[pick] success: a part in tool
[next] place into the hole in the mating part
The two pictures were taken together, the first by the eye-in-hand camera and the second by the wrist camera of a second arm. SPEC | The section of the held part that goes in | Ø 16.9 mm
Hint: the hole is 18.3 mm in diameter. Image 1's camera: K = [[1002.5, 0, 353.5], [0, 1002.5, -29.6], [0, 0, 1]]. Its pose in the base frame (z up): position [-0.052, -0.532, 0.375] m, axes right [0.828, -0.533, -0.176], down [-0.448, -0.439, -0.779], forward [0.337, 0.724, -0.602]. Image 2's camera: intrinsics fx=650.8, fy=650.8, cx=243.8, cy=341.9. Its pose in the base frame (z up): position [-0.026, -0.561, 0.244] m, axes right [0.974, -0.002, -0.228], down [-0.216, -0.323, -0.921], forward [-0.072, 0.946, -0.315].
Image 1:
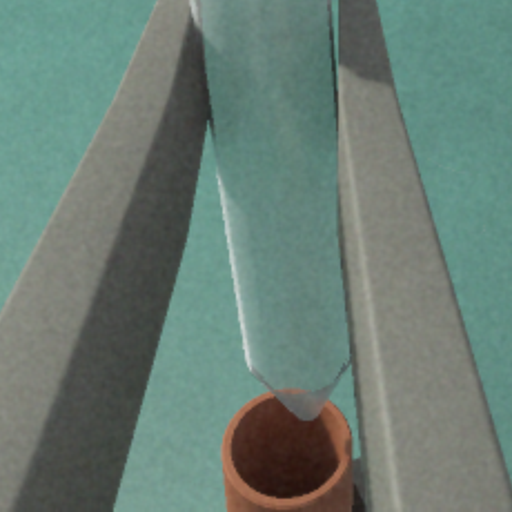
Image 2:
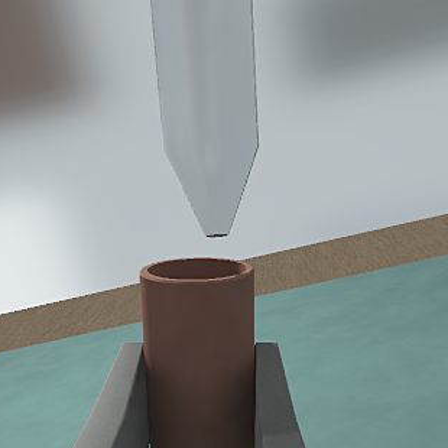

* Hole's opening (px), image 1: (287, 443)
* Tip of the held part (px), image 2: (217, 235)
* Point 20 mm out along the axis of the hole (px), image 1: (284, 362)
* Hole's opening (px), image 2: (197, 268)
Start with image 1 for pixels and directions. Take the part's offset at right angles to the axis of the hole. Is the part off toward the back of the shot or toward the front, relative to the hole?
Toward the back
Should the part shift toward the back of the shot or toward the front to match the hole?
Toward the front
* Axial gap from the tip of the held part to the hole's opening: 6.0 mm
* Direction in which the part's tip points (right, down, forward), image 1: [0.05, 0.86, 0.51]
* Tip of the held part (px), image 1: (307, 409)
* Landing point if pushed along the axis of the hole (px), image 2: (217, 268)
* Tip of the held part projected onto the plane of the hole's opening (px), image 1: (308, 432)
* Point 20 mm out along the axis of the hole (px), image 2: (193, 156)
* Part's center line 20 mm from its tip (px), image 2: (209, 120)
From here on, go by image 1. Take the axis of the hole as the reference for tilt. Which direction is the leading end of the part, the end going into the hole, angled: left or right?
right
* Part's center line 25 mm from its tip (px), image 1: (295, 300)
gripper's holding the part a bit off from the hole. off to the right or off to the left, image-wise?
to the right
